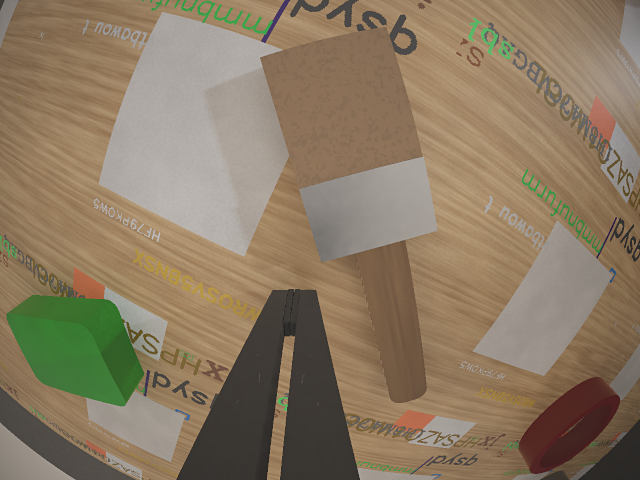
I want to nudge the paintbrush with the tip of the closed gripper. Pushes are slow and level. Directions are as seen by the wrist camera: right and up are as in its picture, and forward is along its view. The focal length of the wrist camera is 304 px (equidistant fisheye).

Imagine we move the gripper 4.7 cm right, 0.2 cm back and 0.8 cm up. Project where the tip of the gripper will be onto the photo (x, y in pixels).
(414, 275)

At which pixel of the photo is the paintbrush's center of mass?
(373, 224)

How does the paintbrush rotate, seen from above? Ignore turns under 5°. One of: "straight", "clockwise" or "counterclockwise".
counterclockwise

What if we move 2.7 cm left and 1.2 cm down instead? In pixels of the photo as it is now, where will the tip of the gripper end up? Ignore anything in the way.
(229, 323)
